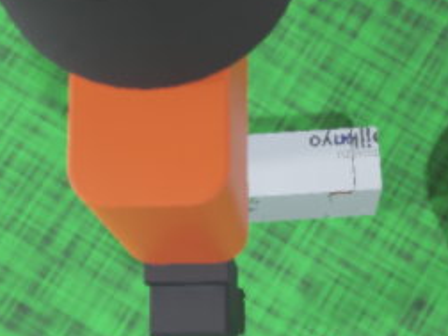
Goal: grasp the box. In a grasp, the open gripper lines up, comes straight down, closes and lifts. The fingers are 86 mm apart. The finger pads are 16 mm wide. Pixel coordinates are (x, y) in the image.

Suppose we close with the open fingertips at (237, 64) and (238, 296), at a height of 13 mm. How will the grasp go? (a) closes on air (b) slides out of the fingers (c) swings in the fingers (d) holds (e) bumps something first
d
